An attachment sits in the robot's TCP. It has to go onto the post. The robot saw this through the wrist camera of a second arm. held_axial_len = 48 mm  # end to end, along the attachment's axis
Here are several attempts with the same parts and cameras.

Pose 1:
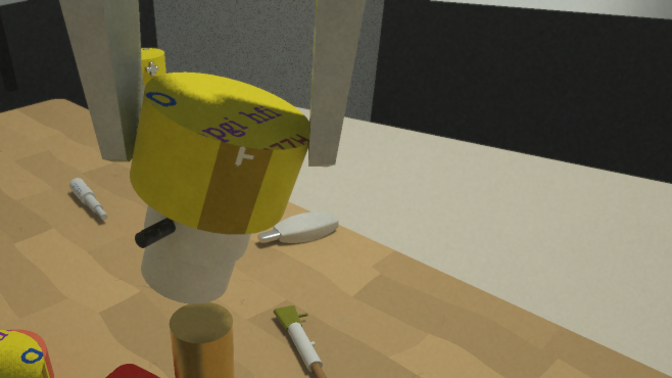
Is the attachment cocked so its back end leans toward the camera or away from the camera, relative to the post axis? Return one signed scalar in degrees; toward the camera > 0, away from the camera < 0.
4
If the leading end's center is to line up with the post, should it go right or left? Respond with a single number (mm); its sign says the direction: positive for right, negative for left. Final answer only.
3.5
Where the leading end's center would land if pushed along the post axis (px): (188, 322)

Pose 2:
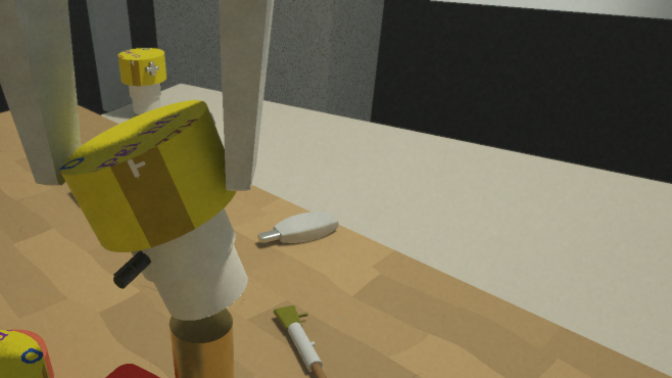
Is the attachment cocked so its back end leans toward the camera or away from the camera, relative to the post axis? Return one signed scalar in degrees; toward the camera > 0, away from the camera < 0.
-6
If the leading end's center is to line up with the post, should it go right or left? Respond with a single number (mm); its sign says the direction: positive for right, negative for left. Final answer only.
-2.4
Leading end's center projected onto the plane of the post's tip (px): (209, 318)

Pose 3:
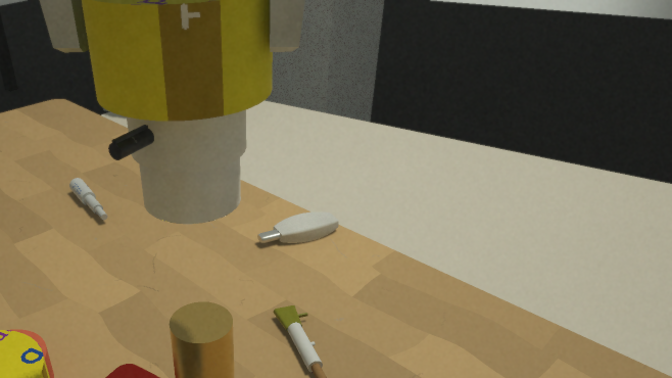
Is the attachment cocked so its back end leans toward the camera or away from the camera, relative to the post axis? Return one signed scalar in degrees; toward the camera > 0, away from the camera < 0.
0
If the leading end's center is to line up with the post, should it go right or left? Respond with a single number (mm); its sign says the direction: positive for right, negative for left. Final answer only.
0.0
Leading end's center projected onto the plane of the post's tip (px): (201, 321)
